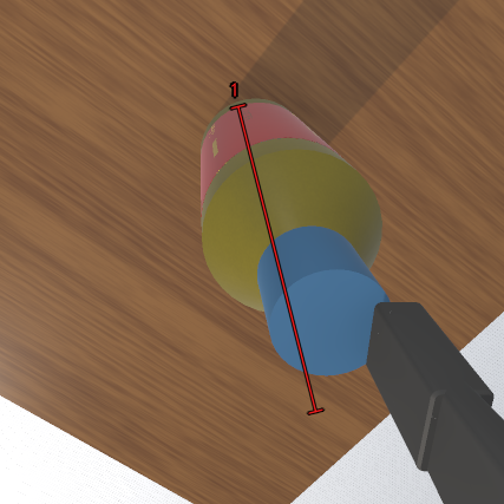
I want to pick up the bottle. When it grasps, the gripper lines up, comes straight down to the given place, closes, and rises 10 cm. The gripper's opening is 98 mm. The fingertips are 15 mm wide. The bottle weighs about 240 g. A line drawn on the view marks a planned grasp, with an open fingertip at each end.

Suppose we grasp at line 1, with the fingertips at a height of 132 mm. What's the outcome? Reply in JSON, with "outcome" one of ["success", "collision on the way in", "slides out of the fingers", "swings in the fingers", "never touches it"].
{"outcome": "success"}
